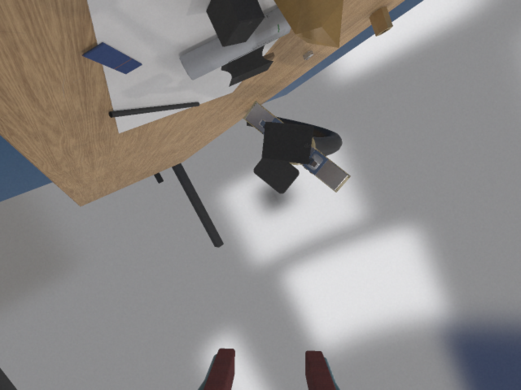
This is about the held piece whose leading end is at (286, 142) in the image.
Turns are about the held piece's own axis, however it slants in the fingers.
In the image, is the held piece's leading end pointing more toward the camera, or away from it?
toward

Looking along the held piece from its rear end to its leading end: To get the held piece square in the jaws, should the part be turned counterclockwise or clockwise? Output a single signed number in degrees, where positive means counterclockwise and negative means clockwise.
+32
